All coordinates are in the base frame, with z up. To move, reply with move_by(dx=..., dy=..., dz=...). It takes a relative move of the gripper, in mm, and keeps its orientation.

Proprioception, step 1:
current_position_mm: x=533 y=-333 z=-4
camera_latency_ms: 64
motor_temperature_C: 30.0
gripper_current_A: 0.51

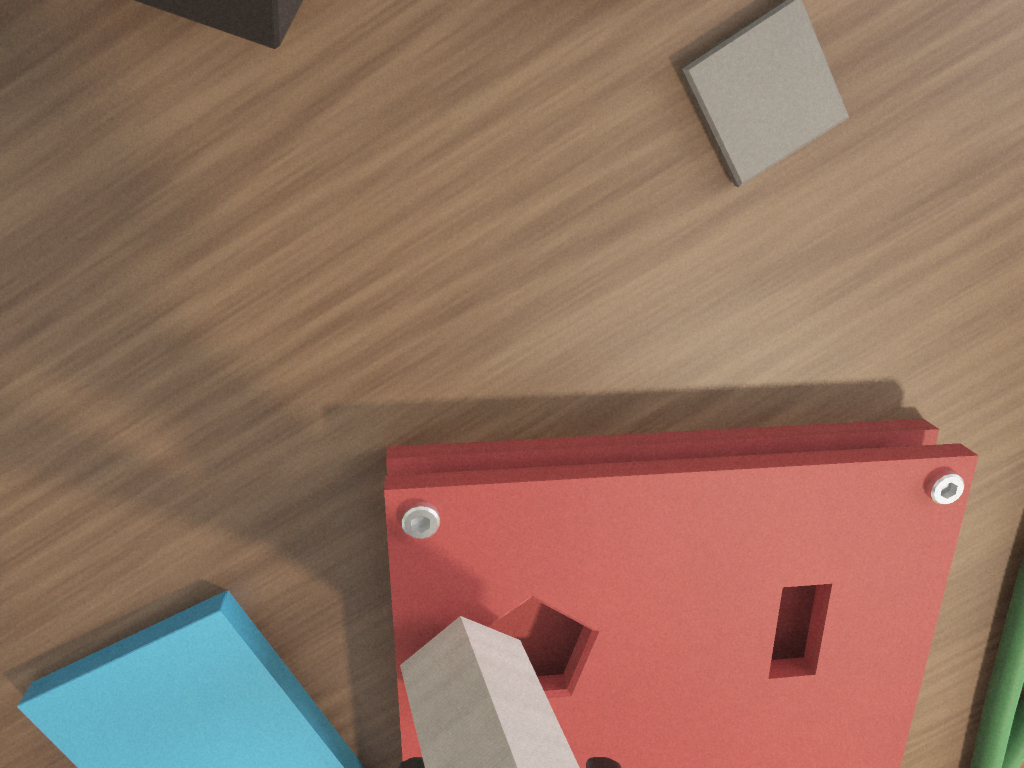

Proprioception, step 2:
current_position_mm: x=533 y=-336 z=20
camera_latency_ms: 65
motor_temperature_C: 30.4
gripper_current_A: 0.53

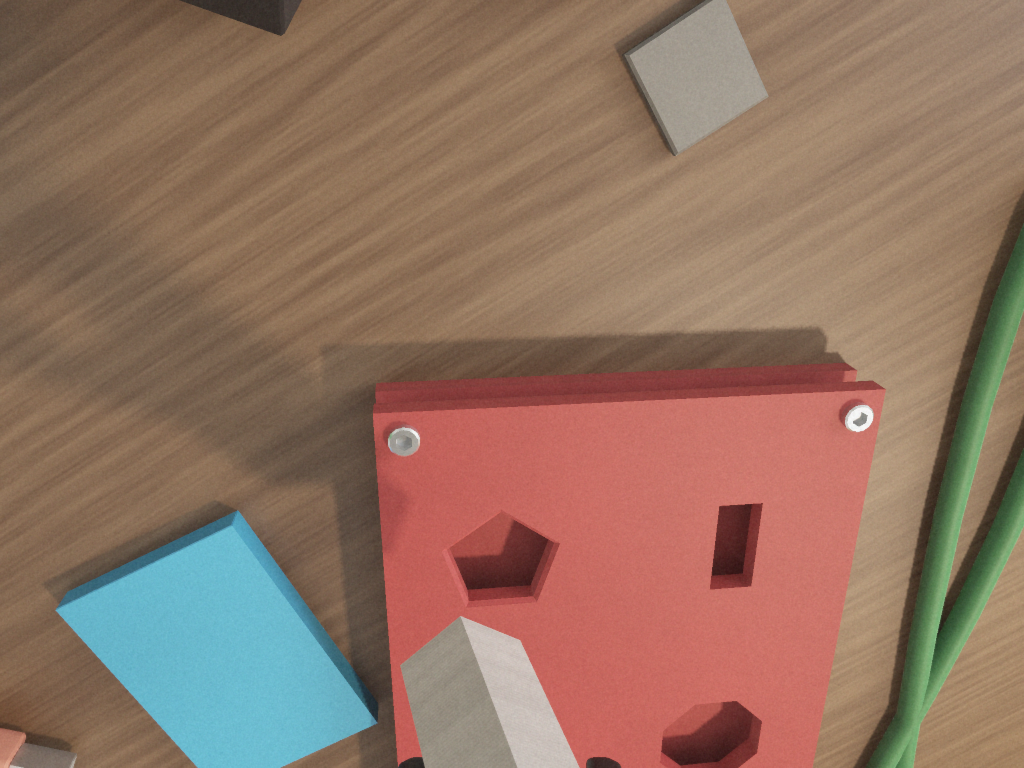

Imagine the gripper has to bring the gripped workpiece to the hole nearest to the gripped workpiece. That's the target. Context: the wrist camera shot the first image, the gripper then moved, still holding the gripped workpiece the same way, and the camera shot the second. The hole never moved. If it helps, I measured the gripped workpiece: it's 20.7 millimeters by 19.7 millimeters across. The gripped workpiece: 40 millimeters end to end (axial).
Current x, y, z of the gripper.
x=533 y=-336 z=20
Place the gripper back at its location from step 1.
move_by(dx=0, dy=3, dz=-24)
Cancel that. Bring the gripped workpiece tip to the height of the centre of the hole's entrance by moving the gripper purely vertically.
move_by(dx=0, dy=0, dz=-28)
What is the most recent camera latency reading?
65 ms
